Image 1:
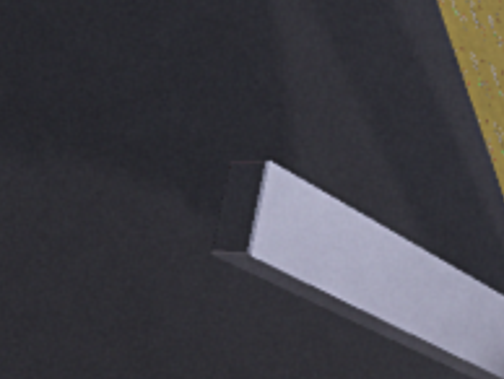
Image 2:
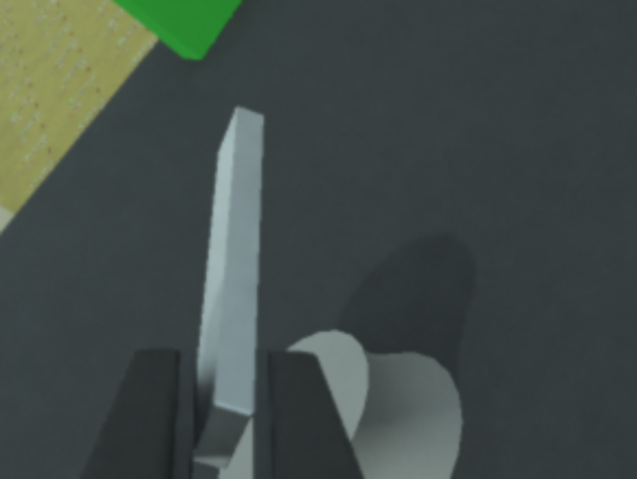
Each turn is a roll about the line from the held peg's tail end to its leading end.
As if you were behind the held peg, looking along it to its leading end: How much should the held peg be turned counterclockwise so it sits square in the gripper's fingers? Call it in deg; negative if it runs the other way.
18.9
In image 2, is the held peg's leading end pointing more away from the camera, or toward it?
Away
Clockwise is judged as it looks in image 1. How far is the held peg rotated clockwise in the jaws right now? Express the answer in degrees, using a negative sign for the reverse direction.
-18.9
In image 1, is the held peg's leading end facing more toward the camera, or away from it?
Toward
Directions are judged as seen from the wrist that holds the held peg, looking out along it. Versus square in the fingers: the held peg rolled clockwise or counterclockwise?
Clockwise
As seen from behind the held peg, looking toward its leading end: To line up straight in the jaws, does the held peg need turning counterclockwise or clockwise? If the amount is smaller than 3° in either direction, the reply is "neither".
Counterclockwise
